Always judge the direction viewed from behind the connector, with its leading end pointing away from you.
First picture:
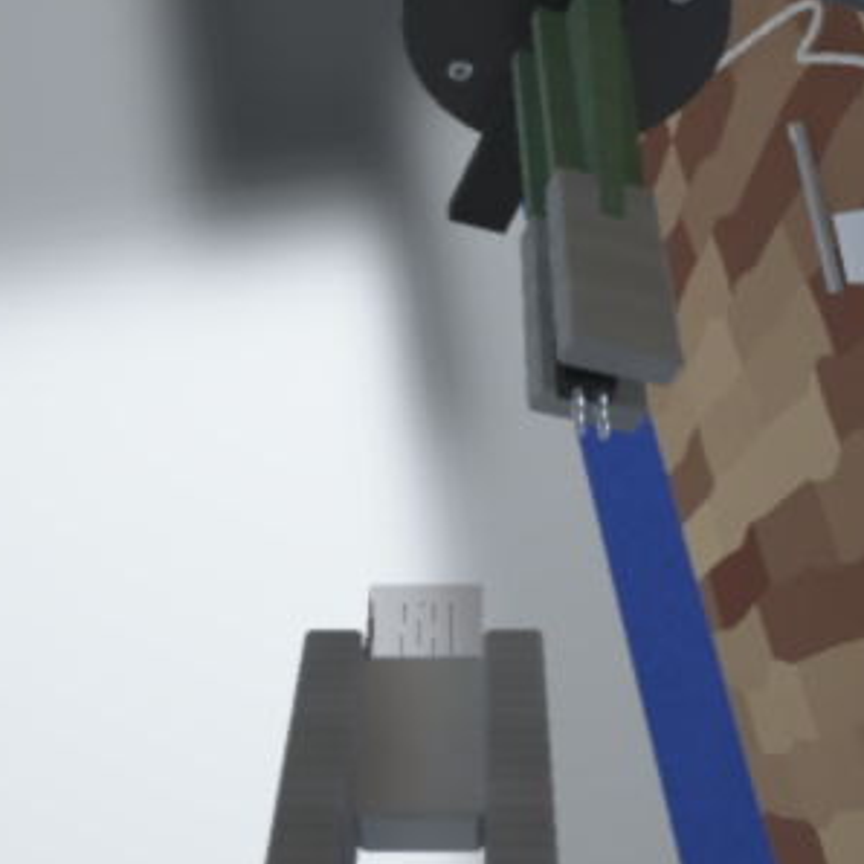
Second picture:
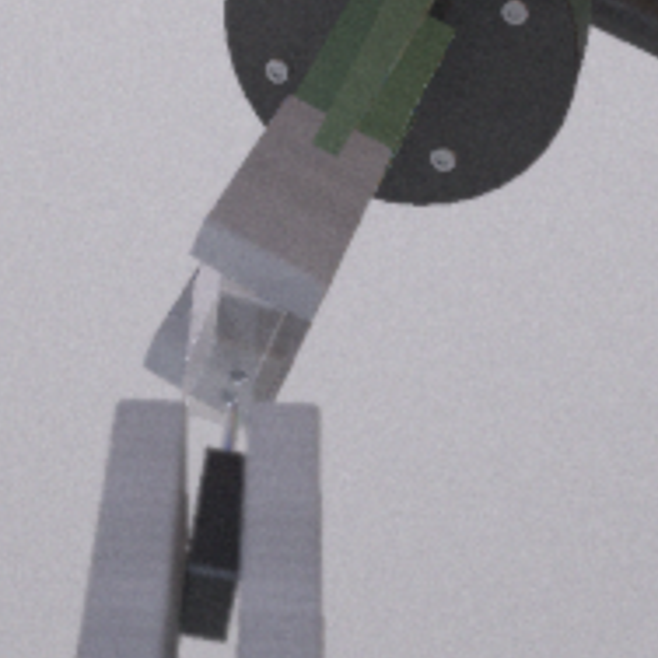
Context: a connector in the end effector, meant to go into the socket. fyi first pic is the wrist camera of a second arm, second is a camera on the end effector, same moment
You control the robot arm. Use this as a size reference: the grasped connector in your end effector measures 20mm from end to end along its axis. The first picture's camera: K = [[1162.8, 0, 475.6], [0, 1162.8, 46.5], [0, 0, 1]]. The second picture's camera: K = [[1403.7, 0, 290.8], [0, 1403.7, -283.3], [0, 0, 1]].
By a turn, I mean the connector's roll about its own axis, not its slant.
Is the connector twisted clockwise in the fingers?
yes
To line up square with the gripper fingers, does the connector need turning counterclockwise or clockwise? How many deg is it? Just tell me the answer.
counterclockwise, 8°
